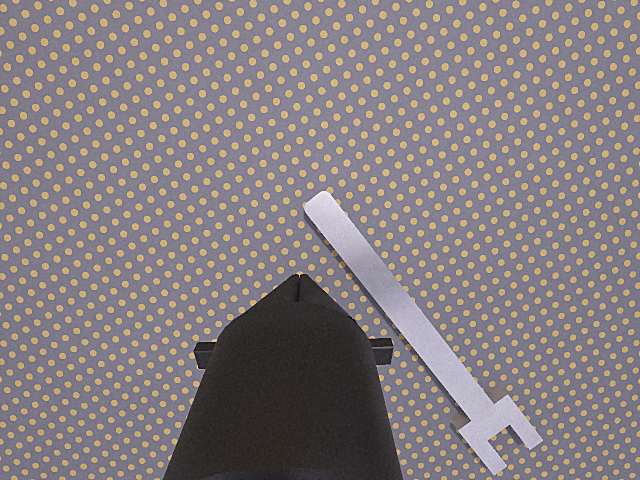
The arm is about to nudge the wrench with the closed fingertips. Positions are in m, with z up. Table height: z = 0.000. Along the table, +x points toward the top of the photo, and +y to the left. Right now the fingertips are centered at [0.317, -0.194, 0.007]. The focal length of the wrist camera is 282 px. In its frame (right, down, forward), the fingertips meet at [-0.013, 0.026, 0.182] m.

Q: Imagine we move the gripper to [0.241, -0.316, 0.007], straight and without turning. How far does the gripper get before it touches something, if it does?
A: About 0.070 m
